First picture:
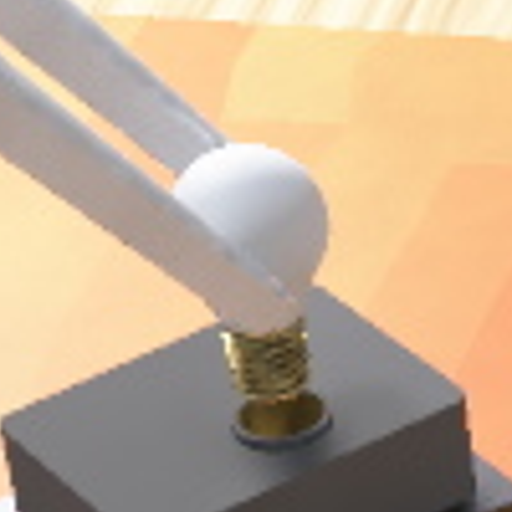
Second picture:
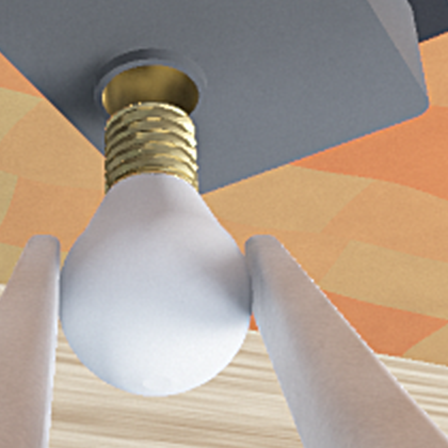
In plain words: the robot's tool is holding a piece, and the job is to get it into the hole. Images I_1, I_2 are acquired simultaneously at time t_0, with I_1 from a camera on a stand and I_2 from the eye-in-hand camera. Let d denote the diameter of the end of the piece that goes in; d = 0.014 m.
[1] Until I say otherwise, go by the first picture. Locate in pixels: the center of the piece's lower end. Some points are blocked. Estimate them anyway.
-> [272, 381]
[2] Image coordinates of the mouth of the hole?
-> [281, 412]
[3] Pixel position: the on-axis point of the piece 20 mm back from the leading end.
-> [256, 281]
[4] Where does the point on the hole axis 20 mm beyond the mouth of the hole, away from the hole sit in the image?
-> [266, 314]
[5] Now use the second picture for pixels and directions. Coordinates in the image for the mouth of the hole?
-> [150, 97]
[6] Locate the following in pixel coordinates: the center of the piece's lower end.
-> [149, 129]
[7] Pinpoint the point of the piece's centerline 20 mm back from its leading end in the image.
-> [152, 236]
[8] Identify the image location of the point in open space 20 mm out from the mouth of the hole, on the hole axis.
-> [154, 201]
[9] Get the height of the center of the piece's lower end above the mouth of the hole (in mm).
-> 6.8
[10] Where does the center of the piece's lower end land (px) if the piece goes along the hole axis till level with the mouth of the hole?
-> [148, 95]
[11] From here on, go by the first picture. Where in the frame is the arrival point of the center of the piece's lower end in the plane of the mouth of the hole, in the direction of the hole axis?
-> [277, 414]
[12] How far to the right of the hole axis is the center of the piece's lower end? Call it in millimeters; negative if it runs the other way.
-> -0.6
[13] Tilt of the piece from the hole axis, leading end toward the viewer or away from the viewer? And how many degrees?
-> 0°
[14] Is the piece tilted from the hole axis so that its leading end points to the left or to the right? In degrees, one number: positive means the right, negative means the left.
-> 1
